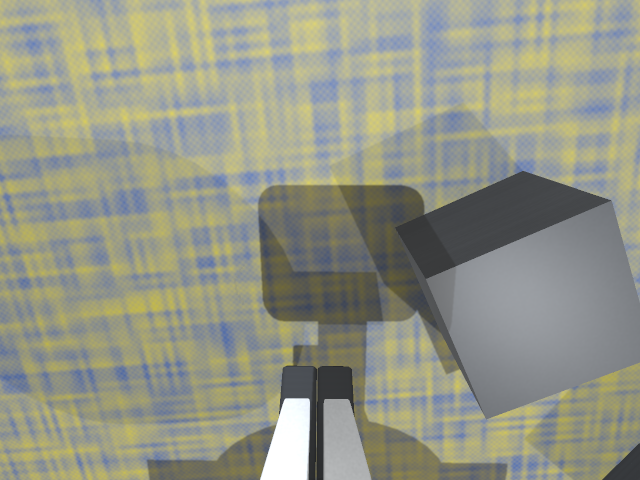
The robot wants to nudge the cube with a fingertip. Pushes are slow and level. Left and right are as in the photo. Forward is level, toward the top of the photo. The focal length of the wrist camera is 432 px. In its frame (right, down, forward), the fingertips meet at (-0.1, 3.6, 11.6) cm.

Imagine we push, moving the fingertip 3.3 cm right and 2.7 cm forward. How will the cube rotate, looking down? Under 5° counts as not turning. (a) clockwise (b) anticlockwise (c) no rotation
a

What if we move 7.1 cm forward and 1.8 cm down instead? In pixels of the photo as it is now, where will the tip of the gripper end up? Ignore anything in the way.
(317, 96)
